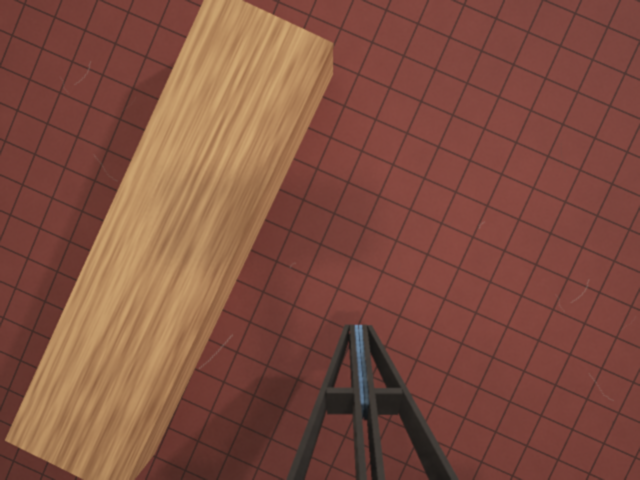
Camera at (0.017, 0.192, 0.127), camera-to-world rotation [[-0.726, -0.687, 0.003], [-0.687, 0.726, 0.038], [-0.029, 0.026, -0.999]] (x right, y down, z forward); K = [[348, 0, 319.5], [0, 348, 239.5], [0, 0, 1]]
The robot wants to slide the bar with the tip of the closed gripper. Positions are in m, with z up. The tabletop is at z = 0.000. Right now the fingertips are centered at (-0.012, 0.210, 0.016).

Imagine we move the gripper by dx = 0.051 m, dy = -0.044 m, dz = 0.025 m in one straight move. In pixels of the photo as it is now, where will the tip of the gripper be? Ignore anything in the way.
(337, 92)

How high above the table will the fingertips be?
0.040 m

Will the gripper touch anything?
No

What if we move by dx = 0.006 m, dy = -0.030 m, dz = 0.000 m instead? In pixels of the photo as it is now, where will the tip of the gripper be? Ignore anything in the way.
(409, 252)

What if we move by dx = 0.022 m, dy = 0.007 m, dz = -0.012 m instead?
(297, 294)
